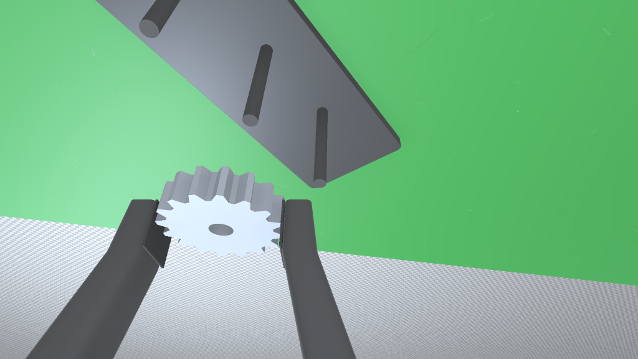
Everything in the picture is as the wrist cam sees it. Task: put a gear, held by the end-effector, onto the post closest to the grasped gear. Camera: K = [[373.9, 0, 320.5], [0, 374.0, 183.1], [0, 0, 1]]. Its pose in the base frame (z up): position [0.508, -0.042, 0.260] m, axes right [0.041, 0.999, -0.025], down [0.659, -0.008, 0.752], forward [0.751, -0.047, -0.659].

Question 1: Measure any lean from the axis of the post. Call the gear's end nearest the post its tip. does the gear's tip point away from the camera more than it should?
no
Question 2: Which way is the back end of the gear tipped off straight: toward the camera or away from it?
The back end is tipped away from the camera.
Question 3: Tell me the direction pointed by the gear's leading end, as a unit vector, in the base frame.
[-0.09, 0.00, -1.00]
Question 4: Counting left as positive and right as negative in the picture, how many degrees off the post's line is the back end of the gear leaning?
-2°
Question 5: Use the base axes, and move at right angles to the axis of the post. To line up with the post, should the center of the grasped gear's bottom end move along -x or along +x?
+x
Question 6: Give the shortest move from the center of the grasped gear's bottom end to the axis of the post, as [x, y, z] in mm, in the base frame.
[2.3, 0.6, 0.0]
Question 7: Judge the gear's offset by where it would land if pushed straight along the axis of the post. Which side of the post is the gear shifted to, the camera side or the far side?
The camera side, 1.9 mm.
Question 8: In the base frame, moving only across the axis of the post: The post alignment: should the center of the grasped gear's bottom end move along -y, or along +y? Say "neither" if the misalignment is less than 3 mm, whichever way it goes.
neither
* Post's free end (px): (250, 120)
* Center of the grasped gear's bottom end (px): (226, 202)
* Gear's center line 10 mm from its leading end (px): (221, 229)
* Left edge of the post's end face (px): (242, 118)
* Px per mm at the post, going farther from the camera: 1.8
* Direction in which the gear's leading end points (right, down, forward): [0.02, -0.81, 0.59]
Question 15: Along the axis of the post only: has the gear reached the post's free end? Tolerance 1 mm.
No
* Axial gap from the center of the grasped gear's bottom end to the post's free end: 45.4 mm
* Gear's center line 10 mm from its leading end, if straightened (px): (220, 227)
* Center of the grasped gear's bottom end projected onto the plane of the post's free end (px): (247, 116)
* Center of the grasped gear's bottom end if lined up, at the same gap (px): (229, 206)
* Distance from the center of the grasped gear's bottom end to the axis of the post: 2.4 mm
